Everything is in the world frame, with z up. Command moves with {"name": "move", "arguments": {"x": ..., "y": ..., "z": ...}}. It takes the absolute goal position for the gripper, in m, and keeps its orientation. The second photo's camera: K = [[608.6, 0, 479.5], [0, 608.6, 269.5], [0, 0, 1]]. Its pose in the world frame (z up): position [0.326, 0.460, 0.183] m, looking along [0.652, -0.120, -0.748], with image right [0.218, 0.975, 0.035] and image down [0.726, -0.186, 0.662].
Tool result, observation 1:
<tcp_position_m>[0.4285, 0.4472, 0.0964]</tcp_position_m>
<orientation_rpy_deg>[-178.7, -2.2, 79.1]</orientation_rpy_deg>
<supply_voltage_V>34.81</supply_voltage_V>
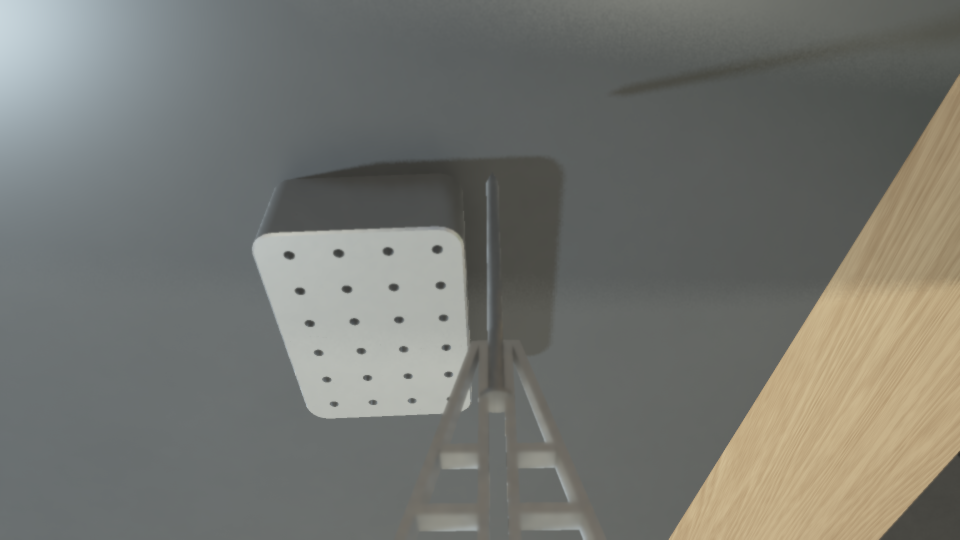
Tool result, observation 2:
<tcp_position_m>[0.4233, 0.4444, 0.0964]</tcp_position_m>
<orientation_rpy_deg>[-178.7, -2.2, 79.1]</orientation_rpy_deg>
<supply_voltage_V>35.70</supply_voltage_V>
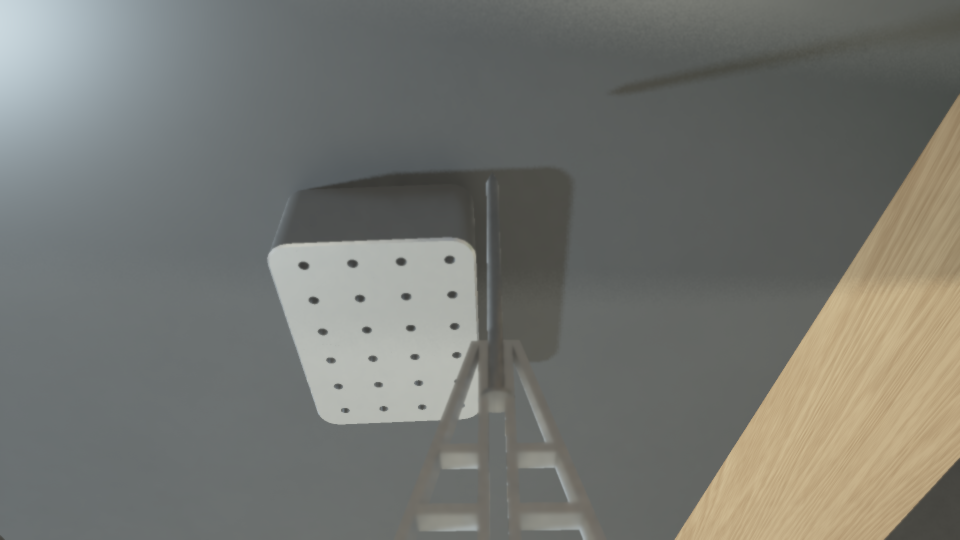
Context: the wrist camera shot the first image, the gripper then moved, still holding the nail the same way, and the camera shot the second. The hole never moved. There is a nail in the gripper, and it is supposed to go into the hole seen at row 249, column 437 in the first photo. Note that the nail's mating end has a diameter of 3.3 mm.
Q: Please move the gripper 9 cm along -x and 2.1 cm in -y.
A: {"name": "move", "arguments": {"x": 0.3333, "y": 0.4234, "z": 0.0964}}
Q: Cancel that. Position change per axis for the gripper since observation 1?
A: [-0.0052, -0.0028, 0.0000]
